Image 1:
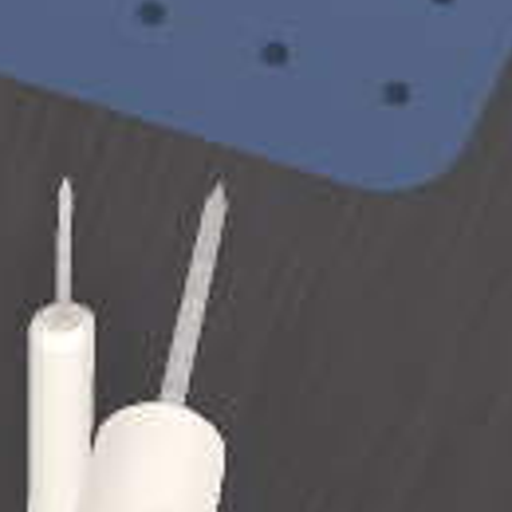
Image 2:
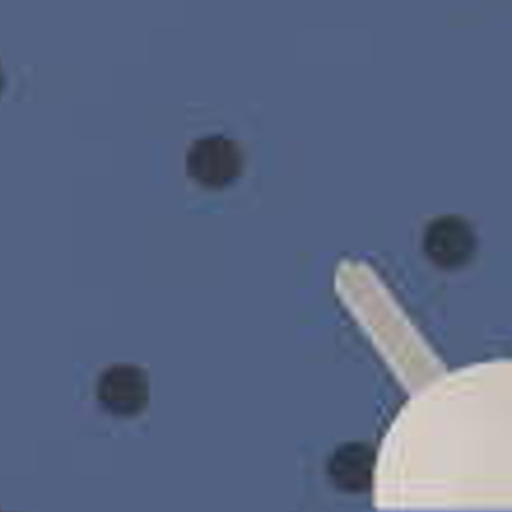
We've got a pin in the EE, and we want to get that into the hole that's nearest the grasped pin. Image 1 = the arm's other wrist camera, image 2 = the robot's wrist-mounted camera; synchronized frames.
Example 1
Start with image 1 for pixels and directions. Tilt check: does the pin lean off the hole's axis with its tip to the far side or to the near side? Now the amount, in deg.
0°

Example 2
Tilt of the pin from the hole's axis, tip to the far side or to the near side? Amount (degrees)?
0°

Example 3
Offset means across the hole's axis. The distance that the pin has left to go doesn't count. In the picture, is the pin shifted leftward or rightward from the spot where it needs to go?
It's shifted leftward.

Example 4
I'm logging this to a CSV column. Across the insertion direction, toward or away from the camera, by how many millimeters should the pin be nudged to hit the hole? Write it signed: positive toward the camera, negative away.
0.9

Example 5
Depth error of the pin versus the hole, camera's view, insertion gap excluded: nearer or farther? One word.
farther
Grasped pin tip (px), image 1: (220, 183)
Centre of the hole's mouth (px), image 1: (274, 53)
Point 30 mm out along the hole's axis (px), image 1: (240, 227)
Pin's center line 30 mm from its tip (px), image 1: (167, 419)
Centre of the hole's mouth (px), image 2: (215, 162)
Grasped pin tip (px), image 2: (342, 264)
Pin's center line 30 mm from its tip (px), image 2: (480, 454)
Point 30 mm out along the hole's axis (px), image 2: (310, 306)
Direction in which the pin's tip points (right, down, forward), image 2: [-0.01, -0.25, 0.97]
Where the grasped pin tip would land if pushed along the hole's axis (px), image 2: (264, 157)
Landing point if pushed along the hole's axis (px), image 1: (249, 55)
